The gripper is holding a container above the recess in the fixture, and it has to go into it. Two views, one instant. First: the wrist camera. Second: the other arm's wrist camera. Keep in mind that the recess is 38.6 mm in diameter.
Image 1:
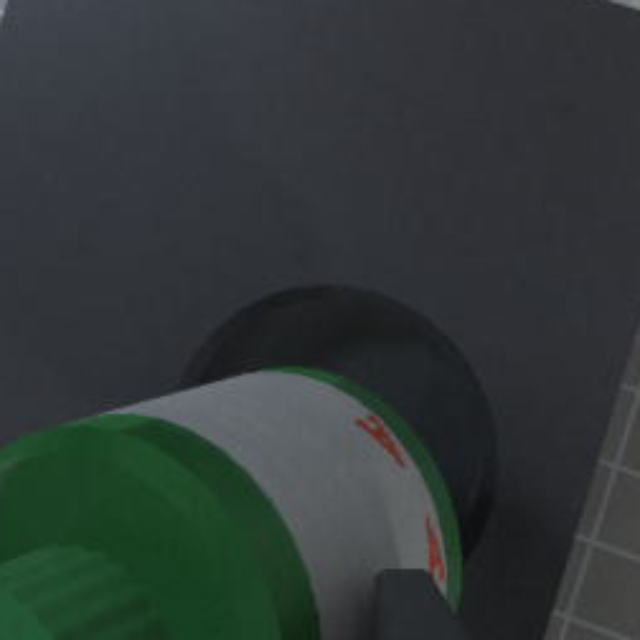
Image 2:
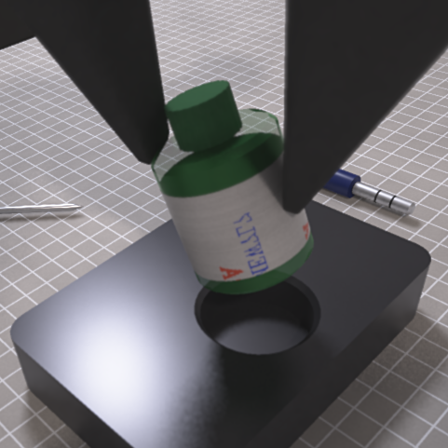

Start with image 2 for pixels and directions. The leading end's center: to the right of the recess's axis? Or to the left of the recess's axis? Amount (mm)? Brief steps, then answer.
Leading end at (254, 261), recess at (256, 307)
Gap along the axis ≈ 23.7 mm
Pushed straight in, it lands at (252, 315)
Its miss has a component of 3.5 px left
Scale that way ≈ 2.99 px/mm
Offset = 3.5 / 2.99 = 1.2 mm
Final answer: Left, 1.2 mm

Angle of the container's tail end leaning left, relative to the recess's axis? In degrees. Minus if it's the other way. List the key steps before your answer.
Leading end at (254, 261)
50 mm back along its center line: (202, 112)
If it were straight, that would be at (261, 111)
The difference has a component of 60.5 px left
At about 3.81 px/mm, that's 60.5 / 3.81 = 15.9 mm
Its tail end leans asin(15.9 / 50) = 19° that way, so its leading end points right
Final answer: 19

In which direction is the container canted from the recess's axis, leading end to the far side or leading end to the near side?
Near side

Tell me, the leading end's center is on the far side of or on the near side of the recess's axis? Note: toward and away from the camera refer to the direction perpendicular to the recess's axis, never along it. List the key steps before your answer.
Image 2: leading end at (254, 261), recess at (256, 307)
Image 1: leading end at (308, 537), recess at (329, 453)
Let g be the gap along the axis, d the offset away from image 2's camera, and s the offset to the right in image 2
s ≈ -1.2 mm
In image 2 it looks 14.4 mm out along the axis: 0.72 g + 0.69 d = 14.4
In image 1 it looks 8.9 mm out along the axis: 0.23 g - 0.68 d - 0.7 s = 8.9
Solving: g = 23.7 mm, d = -3.8 mm
Final answer: Near side
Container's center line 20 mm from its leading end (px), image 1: (215, 586)
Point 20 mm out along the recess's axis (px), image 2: (258, 262)
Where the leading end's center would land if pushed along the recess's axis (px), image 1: (330, 486)
